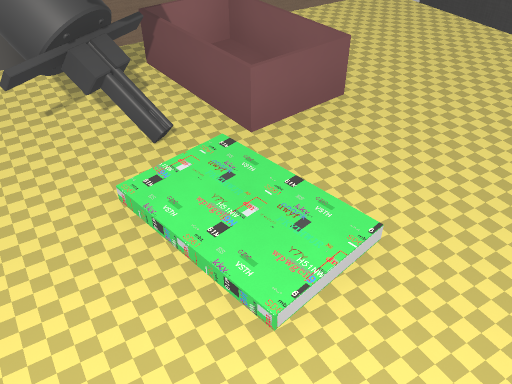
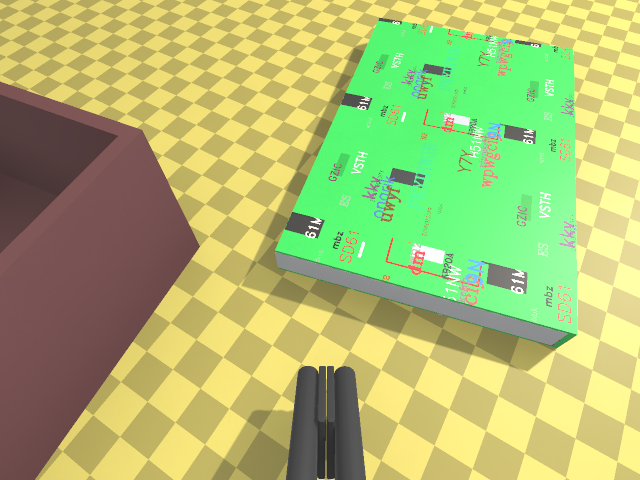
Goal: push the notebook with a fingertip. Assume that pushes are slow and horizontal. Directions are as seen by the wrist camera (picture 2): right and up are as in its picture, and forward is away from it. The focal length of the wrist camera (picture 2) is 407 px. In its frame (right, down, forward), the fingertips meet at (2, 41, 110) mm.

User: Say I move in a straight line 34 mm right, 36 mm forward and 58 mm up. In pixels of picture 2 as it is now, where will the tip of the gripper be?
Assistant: (420, 194)

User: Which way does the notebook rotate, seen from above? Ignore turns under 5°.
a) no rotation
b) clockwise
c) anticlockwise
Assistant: a

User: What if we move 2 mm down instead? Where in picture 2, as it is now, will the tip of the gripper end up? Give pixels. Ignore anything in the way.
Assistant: (326, 397)
